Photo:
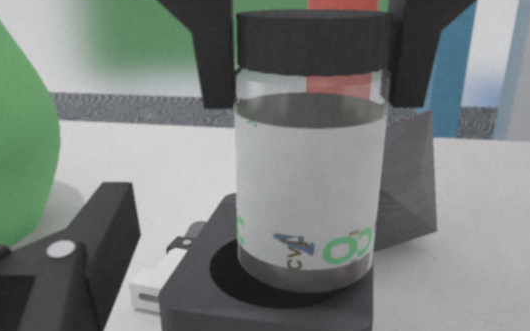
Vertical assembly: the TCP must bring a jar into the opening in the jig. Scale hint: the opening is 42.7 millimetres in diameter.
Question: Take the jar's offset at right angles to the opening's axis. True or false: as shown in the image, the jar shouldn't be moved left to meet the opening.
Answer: False
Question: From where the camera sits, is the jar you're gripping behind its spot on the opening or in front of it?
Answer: Behind
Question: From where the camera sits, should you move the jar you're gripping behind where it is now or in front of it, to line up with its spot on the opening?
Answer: In front
